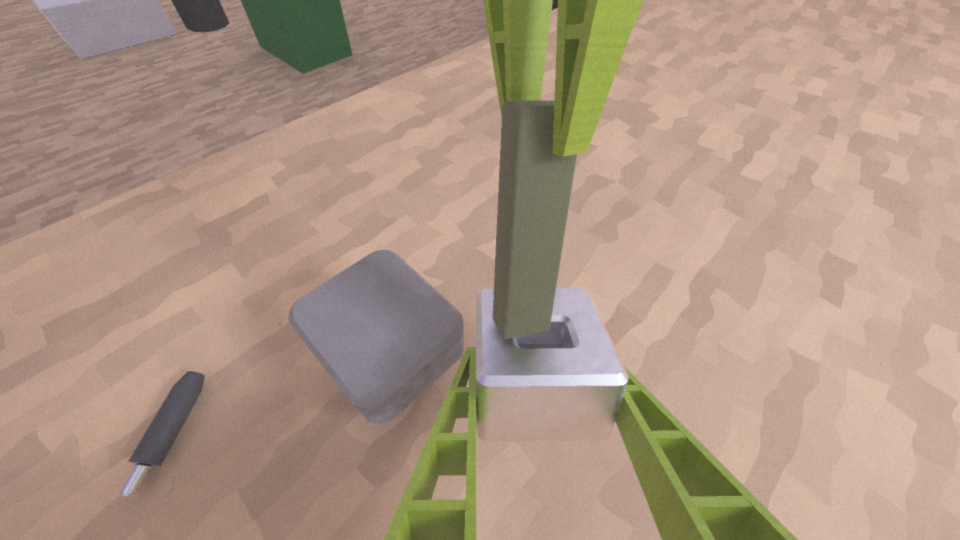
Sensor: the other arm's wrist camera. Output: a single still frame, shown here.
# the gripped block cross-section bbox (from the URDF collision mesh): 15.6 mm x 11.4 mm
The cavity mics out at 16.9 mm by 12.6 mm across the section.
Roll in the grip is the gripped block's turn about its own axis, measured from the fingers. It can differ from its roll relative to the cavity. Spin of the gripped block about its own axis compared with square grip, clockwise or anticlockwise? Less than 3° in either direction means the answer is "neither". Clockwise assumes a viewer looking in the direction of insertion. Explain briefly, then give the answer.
Across its leading end, its midline runs from (499, 329) to (540, 322)
Square in the fingers, that would run from (502, 333) to (536, 318)
So it's rolled about 18° clockwise
=> clockwise

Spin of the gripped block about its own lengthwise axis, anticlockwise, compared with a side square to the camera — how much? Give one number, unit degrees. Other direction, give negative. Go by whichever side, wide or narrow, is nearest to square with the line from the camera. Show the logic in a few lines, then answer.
Across its leading end, its midline runs from (499, 329) to (540, 322)
Square to the camera, that would run from (498, 323) to (542, 328)
So it's rolled about 25° anticlockwise
=> 25

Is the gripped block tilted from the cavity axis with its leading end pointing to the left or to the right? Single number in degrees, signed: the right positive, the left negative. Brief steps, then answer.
Leading end at (520, 325)
50 mm back along its center line: (536, 166)
If it were straight, that would be at (531, 166)
The difference has a component of 4.3 px to the right
At about 4.16 px/mm, that's 4.3 / 4.16 = 1.0 mm
Its rear end leans asin(1.0 / 50) = 1° that way, so its leading end points to the left
=> -1

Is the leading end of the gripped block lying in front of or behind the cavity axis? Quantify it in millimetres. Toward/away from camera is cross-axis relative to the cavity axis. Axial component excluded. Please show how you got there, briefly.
Leading end at (520, 325), cavity at (543, 330)
Gap along the axis ≈ 0.3 mm
Pushed straight in, it lands at (520, 326)
Its miss has a component of 1.7 px away from the viewer
Scale that way ≈ 2.08 px/mm
Offset = 1.7 / 2.08 = 0.8 mm
=> behind, 0.8 mm

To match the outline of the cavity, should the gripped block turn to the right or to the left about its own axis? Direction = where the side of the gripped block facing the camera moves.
left

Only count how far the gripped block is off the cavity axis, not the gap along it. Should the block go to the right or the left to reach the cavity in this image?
The right

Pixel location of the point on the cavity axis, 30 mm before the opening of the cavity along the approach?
(553, 244)

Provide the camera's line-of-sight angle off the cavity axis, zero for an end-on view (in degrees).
50°

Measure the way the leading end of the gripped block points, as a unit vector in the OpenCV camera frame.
[-0.02, 0.86, 0.52]

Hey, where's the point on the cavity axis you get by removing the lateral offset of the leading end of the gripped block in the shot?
(543, 330)
